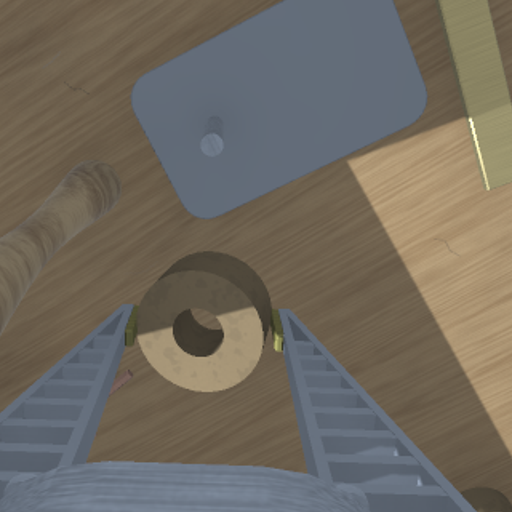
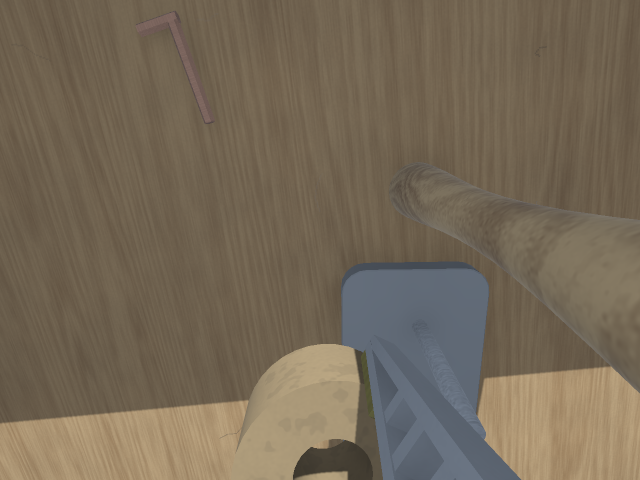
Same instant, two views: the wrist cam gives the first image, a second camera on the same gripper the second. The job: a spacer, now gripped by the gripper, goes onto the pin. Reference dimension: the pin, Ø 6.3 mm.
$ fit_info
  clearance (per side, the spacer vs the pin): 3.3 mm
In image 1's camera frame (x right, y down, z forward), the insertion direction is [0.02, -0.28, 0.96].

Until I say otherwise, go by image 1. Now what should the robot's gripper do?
Swing the spacer's tail end 12° right, pivoting on its leading end. Shift the spacer 3 mm left and 42 mm to the near side. Then guide it straight on.
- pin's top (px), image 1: (212, 145)
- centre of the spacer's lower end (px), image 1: (213, 307)
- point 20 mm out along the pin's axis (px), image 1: (210, 156)
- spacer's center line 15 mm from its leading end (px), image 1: (199, 331)
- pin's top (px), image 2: (473, 435)
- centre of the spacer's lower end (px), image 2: (324, 418)
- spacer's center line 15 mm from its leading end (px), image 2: (332, 472)
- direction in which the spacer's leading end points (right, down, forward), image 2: [-0.11, -0.08, 0.99]
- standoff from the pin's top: 14 mm
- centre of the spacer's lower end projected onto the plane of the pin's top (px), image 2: (325, 376)
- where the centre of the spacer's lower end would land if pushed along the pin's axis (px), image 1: (213, 287)

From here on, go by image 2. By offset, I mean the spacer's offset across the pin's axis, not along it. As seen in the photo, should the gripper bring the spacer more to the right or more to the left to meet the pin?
It should bring it more to the right.
